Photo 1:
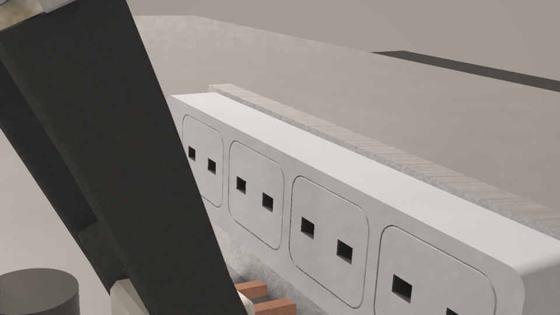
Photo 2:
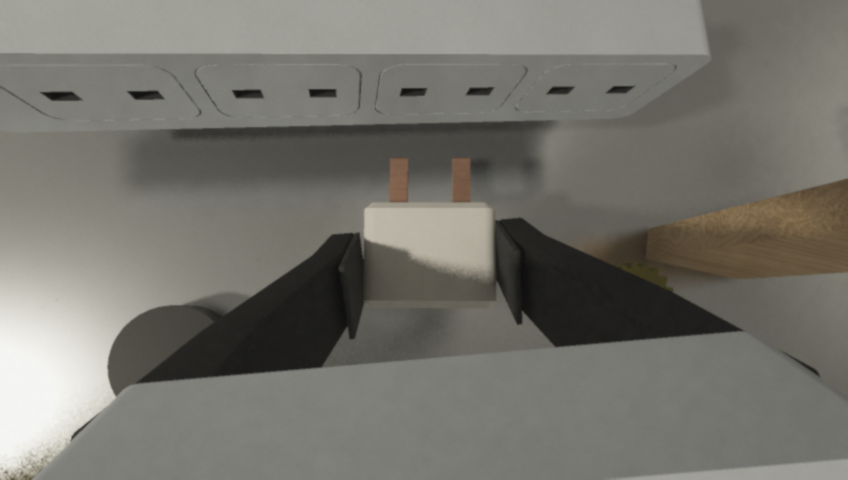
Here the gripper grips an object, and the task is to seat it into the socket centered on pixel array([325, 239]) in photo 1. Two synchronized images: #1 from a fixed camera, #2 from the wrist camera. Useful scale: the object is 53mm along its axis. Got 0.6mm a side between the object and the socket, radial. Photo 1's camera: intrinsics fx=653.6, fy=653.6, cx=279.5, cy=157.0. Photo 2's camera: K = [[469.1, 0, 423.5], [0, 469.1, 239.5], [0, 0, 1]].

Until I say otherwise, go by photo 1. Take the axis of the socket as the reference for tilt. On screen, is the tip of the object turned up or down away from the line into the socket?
down
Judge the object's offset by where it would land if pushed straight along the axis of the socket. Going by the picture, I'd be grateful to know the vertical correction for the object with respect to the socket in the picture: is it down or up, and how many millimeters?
Up, 15.0 mm
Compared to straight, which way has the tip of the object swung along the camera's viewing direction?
Toward the camera
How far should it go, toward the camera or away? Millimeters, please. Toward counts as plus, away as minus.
+13.2 mm
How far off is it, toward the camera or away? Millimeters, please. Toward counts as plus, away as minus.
-13.2 mm
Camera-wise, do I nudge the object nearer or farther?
nearer
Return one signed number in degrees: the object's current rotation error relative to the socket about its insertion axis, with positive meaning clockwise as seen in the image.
-10.3
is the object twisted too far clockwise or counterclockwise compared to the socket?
counterclockwise
